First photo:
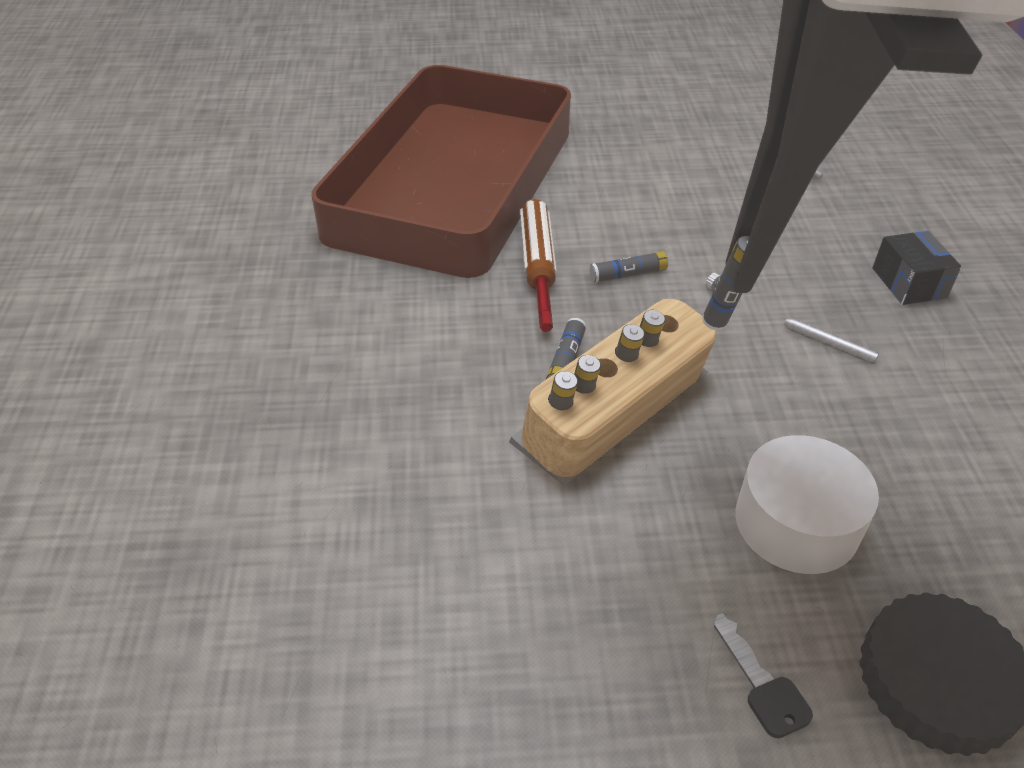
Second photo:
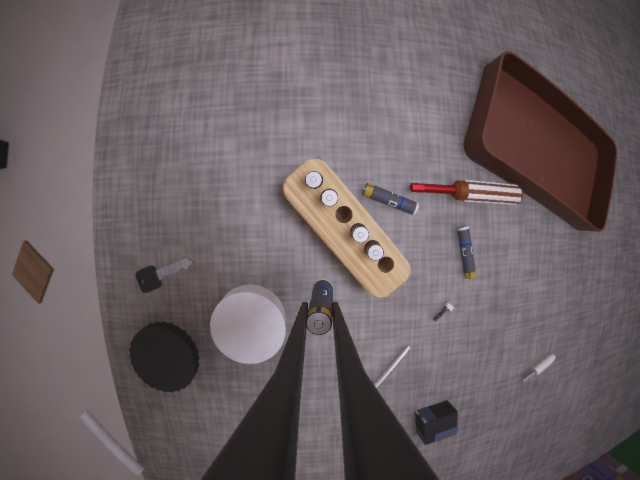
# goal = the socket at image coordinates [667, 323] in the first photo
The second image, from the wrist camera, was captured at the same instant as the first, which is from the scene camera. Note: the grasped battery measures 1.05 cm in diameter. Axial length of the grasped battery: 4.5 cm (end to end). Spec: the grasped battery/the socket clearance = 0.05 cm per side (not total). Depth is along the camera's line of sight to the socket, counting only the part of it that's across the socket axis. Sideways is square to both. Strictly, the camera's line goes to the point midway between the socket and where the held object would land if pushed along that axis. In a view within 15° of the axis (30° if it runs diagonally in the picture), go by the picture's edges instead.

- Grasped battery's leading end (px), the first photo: (714, 321)
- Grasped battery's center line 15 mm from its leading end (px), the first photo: (725, 296)
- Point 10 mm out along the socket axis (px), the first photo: (672, 309)
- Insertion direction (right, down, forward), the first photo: [-0.11, 0.61, 0.78]
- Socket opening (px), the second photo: (385, 264)
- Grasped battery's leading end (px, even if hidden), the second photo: (323, 288)
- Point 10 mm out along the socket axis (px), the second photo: (388, 268)
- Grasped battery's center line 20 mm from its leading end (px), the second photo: (321, 302)
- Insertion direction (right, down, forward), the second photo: [0.02, -0.16, 0.99]
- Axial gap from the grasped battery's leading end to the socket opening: 48.5 mm
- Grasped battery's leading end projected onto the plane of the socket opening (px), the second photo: (323, 266)
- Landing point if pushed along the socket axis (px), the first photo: (683, 392)
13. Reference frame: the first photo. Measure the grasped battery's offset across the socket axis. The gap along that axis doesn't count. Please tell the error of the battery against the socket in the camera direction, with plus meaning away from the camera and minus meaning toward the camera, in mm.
-37.7 mm
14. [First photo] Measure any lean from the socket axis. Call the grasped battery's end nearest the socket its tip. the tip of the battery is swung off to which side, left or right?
left
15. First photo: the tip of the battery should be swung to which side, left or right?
right
